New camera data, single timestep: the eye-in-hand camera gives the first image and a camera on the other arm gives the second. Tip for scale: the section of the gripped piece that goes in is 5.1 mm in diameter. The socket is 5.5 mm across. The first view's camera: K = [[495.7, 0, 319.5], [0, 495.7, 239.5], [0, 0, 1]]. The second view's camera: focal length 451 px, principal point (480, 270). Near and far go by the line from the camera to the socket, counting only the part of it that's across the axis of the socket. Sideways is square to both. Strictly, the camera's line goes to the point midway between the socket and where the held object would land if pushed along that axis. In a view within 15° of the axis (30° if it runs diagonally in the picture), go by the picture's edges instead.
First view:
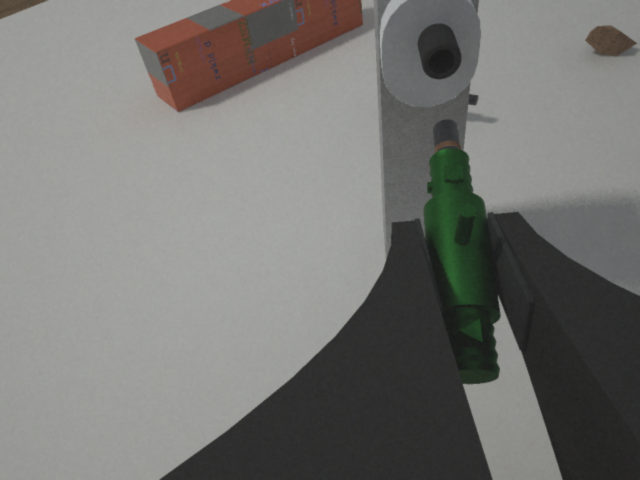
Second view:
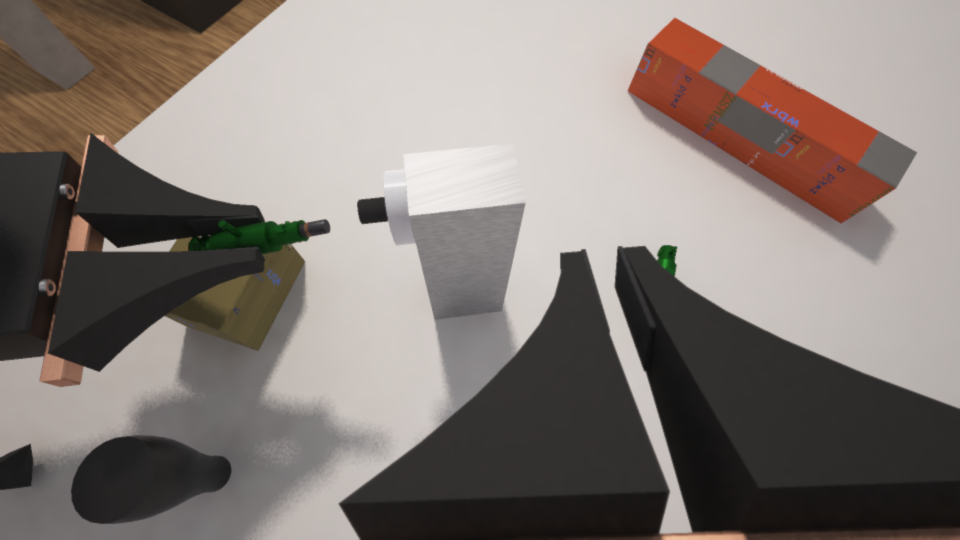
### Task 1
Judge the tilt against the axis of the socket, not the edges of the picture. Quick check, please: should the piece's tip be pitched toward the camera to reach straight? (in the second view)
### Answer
No
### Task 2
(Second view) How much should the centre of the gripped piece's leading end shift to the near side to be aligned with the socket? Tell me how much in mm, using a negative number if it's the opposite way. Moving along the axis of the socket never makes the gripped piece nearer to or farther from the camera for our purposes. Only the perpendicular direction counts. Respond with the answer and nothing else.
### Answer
7.1
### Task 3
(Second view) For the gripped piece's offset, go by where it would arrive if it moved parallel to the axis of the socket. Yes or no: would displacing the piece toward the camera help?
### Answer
Yes
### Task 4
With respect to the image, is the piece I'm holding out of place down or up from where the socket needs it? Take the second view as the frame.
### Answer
down
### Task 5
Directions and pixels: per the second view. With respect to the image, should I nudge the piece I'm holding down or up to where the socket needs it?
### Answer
up
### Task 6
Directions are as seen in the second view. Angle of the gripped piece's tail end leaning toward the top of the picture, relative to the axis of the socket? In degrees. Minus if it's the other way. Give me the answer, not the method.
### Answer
-4
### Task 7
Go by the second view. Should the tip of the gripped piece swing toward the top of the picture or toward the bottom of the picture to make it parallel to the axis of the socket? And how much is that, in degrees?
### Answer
Down, 4°
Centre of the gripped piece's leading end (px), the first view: (445, 127)
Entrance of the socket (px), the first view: (442, 62)
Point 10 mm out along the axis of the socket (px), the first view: (448, 85)
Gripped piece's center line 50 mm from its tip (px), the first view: (469, 366)
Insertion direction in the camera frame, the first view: [0.04, -0.72, 0.70]
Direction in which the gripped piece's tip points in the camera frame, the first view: [0.05, -0.86, 0.51]
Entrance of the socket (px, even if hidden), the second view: (359, 212)
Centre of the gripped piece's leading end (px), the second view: (327, 226)
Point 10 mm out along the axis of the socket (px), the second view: (329, 215)
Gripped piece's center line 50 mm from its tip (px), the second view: (200, 250)
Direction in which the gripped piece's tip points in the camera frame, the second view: [0.98, -0.16, -0.15]
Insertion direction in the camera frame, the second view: [0.99, -0.12, 0.08]
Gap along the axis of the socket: 13.0 mm
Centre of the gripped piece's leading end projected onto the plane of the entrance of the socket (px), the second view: (364, 222)
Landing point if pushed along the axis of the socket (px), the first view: (437, 95)
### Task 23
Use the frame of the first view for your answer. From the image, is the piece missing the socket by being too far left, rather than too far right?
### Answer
Yes
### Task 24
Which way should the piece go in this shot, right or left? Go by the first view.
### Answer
It should go right.
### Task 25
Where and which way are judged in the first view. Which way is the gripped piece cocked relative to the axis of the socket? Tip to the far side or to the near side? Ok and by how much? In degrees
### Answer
Near side, 12°
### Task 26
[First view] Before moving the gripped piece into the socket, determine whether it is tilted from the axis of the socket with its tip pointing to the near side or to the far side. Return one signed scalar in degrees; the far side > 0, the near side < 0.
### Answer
-12
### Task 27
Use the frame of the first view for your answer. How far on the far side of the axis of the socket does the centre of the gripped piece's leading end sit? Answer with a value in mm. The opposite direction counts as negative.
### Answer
7.4
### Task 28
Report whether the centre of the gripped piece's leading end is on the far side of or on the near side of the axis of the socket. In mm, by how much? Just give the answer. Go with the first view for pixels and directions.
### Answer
Far side, 7.4 mm
